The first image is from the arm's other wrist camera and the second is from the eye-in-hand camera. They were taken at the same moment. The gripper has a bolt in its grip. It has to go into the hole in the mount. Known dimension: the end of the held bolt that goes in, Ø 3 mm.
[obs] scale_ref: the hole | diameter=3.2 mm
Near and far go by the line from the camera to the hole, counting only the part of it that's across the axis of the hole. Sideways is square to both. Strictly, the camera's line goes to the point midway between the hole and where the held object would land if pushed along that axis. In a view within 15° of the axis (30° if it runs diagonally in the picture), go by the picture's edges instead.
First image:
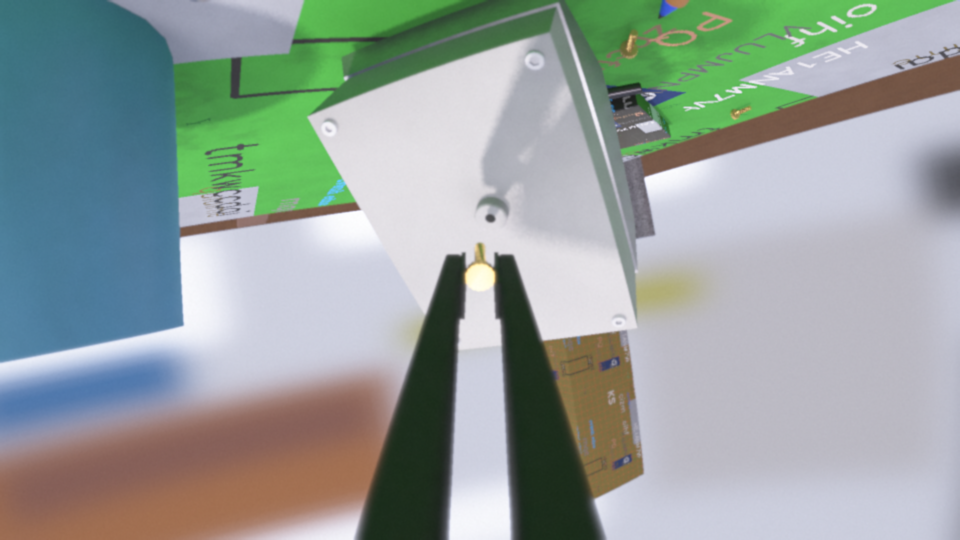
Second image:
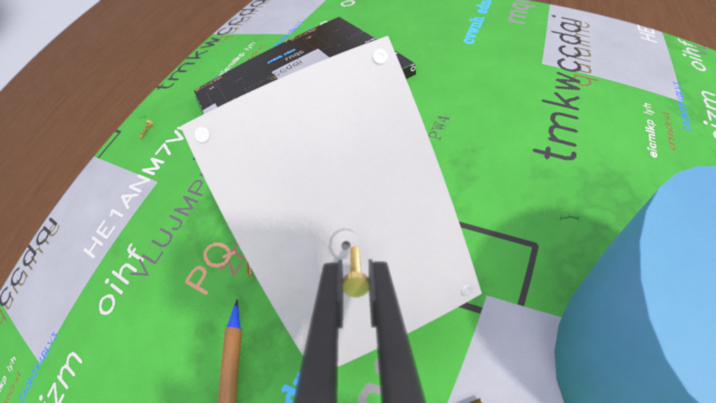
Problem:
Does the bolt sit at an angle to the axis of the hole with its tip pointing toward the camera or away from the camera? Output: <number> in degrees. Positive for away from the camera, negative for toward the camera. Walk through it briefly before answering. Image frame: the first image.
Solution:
Tip at x=480, y=246
10 mm back along its center line: x=480, y=263
If it were straight, that would be at x=472, y=271
The difference has a component of 8.4 px toward the camera
At about 2.85 px/mm, that's 8.4 / 2.85 = 2.9 mm
Its tail end leans asin(2.9 / 10) = 17° that way, so its tip points away from the camera
Answer: 17
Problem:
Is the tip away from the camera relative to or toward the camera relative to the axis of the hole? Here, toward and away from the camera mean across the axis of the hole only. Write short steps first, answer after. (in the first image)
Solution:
The first image: tip at x=480, y=246, hole at x=490, y=218
The second image: tip at x=354, y=249, hole at x=345, y=245
Let g be the gap along the axis, d the offset away from the first image's camera, and s the offset to the right in the first image
s ≈ -0.5 mm
In the first image it looks 8.2 mm out along the axis: 0.61 g + 0.79 d = 8.2
In the second image it looks 2.4 mm out along the axis: 0.35 g - 0.73 d - 0.59 s = 2.4
Solving: g = 10.6 mm, d = 2.2 mm
Answer: Away
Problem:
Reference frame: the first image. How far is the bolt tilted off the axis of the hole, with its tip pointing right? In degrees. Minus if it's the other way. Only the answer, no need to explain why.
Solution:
-7
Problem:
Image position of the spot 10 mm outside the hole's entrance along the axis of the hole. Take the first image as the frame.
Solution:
x=483, y=240
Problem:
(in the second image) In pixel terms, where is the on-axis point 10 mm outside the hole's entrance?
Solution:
x=351, y=255
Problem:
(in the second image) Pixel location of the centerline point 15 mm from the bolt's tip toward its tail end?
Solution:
x=355, y=280
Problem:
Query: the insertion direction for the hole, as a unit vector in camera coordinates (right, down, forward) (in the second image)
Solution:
[-0.20, -0.20, 0.96]
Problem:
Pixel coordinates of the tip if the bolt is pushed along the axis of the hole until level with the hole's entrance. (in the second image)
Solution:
x=348, y=239
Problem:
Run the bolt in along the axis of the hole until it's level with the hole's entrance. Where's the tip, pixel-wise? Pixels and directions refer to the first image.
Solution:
x=487, y=223
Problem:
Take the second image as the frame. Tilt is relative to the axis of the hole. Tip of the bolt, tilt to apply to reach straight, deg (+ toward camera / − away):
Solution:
-9°
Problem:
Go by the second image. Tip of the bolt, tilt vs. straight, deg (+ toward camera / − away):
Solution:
9°
